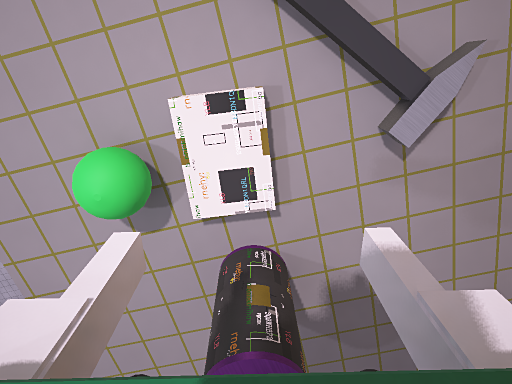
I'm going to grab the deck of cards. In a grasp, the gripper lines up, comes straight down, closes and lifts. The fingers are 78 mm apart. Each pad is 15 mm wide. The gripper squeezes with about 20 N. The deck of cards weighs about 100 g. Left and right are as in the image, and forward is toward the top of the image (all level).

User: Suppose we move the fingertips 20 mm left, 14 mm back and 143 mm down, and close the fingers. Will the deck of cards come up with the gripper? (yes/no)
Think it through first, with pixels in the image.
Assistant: Open fingertips: (178, 167) and (275, 166)
Their height above the table: 12 mm
Way in: clear.
The fingers overlap it by 7 mm from their tips.
Width at the pads: 69 mm
Once gripped, the pads press on it about 5° from head-on.
Weight: about 100 g
Center of mass: (226, 155), 10 mm horizontally from the middle of where it's gripped
The pads can hold that.
Answer: yes

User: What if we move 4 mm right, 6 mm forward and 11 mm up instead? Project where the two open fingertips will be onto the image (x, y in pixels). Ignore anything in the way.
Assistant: (142, 253) and (387, 248)

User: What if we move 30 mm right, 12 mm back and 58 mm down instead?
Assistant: (236, 209) and (378, 207)

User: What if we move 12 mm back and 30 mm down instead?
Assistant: (168, 237) and (336, 234)

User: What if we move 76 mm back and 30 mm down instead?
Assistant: (180, 341) and (325, 338)

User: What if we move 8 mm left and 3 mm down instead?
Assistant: (124, 246) and (338, 242)

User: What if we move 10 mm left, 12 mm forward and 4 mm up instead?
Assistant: (104, 225) and (339, 221)

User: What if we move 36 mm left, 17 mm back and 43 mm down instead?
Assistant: (103, 233) and (259, 230)

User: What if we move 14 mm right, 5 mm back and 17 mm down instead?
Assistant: (192, 237) and (379, 234)
